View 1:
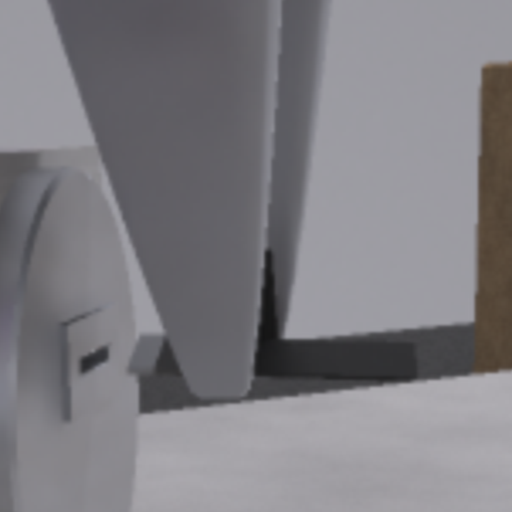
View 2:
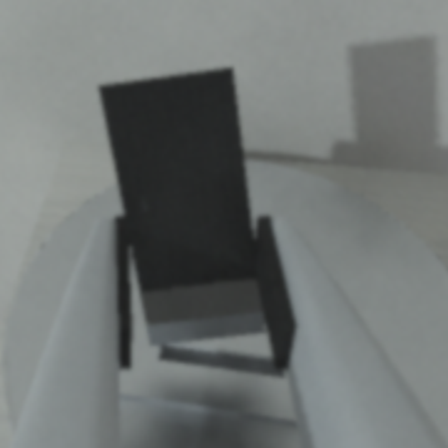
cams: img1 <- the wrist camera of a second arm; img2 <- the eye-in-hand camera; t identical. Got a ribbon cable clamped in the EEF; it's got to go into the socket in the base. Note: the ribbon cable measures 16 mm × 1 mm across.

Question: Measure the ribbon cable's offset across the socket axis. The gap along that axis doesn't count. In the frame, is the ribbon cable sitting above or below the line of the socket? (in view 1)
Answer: Above

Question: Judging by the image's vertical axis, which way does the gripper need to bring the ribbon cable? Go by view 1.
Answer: Down

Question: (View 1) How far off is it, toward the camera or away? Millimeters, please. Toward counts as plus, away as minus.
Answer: -1.7 mm

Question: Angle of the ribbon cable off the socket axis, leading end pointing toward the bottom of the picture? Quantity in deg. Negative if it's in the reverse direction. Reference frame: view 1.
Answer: -1

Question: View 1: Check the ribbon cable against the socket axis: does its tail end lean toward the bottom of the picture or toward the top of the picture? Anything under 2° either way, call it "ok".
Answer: ok

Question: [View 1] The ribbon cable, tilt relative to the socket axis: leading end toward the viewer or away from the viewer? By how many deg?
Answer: 7° toward

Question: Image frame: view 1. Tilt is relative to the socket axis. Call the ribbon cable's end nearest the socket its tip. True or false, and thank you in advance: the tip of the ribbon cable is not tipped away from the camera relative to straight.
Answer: True

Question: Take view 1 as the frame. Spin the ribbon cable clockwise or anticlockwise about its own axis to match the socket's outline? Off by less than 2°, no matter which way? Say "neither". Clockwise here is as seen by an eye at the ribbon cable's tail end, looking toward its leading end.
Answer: Clockwise

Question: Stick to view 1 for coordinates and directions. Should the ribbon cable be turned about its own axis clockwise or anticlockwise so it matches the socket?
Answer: Clockwise
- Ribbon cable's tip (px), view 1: (134, 353)
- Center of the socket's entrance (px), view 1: (95, 360)
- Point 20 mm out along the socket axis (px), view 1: (224, 361)
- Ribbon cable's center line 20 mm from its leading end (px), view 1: (265, 357)
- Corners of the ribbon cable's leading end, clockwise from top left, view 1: (140, 333), (140, 339), (127, 374), (127, 367)
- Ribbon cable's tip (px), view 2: (207, 336)
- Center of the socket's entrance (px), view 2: (221, 359)
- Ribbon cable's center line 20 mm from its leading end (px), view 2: (189, 225)
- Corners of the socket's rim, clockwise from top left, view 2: (161, 343), (283, 360), (284, 376), (159, 358)
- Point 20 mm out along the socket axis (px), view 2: (221, 258)
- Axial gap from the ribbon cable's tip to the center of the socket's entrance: 5.6 mm
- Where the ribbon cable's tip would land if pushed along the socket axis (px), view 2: (207, 363)
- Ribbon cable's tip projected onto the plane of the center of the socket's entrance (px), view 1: (98, 352)

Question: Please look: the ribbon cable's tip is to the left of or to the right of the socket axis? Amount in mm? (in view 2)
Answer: 1.9 mm left
